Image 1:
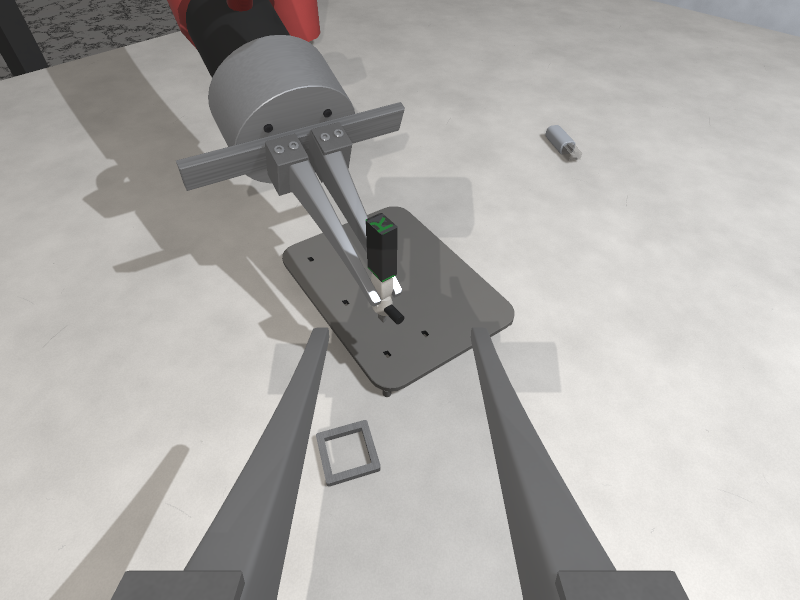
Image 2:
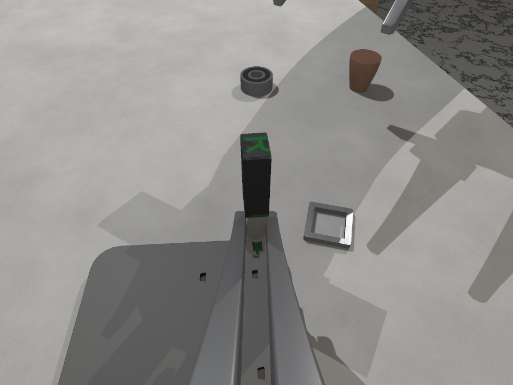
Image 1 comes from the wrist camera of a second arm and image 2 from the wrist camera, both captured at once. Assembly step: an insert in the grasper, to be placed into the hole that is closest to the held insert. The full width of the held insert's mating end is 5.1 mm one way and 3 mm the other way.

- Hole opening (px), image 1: (387, 354)
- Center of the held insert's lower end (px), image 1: (382, 319)
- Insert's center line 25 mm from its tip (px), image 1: (382, 287)
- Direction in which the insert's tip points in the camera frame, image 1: [-0.02, 0.67, 0.74]
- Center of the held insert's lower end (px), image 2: (255, 253)
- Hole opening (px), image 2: (254, 274)
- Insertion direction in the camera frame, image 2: [0.00, 0.66, 0.75]
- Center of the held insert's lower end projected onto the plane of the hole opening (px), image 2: (255, 281)
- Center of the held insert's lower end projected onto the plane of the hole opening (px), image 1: (383, 349)

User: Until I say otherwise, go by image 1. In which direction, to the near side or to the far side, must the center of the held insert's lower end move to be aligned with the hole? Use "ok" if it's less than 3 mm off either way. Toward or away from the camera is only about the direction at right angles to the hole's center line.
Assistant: Near side

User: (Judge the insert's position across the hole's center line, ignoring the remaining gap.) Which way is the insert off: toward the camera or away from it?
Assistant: Away from the camera, 3.6 mm.

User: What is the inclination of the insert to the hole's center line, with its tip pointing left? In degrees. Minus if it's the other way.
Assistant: 0

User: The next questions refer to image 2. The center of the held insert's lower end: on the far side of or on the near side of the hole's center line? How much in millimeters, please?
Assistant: Near side, 4.4 mm
